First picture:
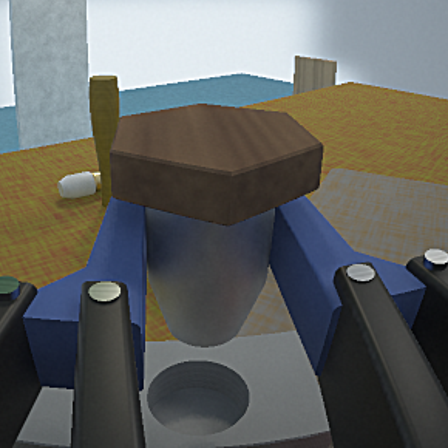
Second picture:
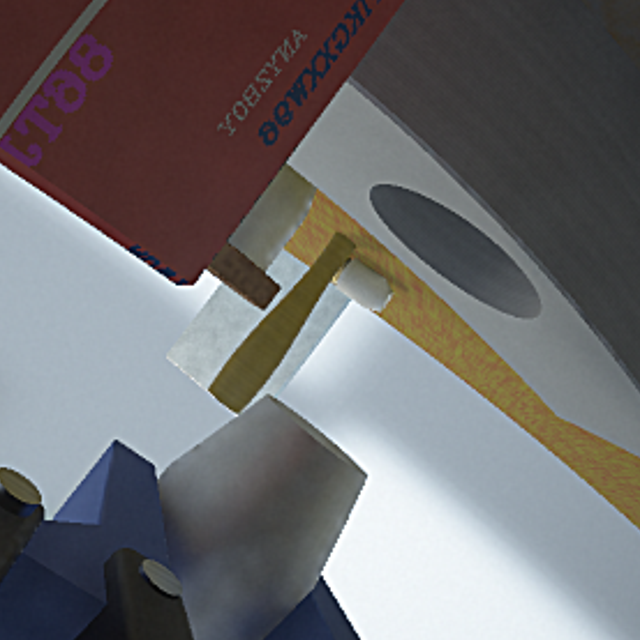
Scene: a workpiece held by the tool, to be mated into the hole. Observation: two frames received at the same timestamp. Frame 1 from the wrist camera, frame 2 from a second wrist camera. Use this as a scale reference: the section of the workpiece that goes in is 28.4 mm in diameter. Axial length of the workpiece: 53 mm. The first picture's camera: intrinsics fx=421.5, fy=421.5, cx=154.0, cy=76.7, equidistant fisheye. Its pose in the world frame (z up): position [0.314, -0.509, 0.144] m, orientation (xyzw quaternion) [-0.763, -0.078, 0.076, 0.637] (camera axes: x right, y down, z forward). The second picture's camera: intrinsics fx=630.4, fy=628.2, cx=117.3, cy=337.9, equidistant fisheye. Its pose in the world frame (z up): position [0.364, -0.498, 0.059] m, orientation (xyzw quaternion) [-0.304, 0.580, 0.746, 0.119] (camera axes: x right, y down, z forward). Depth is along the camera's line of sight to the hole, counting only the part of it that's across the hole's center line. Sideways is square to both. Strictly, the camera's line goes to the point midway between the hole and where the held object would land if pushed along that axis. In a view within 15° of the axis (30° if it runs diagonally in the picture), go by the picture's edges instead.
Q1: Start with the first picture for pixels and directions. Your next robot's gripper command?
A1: It's lined up and straight, so slide it straight in.
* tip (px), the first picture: (204, 321)
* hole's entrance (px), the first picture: (198, 395)
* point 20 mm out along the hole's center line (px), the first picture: (201, 354)
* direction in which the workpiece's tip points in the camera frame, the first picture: [0.02, 0.98, 0.18]
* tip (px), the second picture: (318, 434)
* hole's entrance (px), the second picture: (454, 253)
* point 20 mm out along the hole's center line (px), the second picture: (375, 364)
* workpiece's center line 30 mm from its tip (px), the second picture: (188, 585)
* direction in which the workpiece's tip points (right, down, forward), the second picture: [0.59, -0.79, -0.14]
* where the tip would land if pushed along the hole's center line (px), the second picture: (452, 252)
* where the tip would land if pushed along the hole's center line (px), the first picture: (199, 394)
